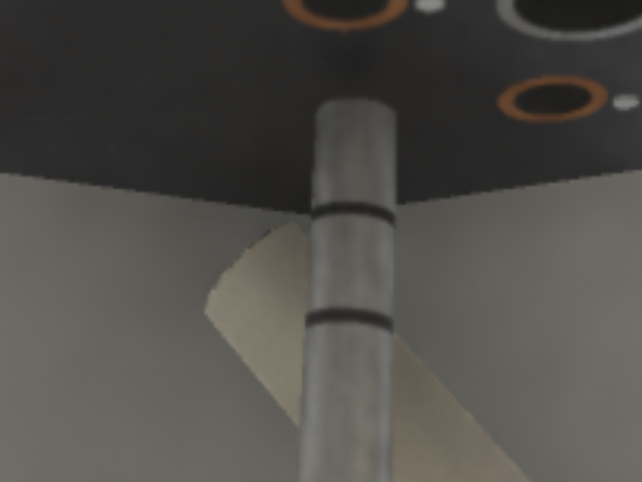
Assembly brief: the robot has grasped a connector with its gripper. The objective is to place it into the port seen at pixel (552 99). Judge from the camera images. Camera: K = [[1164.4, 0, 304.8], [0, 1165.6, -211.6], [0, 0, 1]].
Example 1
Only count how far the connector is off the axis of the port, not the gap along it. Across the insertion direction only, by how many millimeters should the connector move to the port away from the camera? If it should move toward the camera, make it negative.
+5.4 mm
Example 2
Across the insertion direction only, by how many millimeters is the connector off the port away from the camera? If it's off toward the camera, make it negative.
-5.4 mm
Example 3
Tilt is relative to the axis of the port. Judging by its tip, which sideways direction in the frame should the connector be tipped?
Left
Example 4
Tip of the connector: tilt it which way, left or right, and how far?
3.2° to the left
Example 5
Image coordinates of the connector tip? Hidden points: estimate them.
(356,103)
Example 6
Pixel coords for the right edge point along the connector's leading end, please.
(383,103)
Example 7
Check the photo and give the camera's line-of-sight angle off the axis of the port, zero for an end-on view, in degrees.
66.6°
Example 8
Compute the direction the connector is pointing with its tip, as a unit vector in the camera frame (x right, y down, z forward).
[0.06, -0.78, 0.62]
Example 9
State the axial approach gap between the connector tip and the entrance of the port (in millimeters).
1.9 mm
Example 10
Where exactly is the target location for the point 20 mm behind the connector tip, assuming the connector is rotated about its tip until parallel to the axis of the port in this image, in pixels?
(363,372)
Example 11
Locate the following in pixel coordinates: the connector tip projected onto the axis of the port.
(555,120)
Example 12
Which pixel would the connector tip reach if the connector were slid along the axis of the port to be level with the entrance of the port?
(356,82)
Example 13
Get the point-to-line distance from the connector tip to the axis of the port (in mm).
17.0 mm
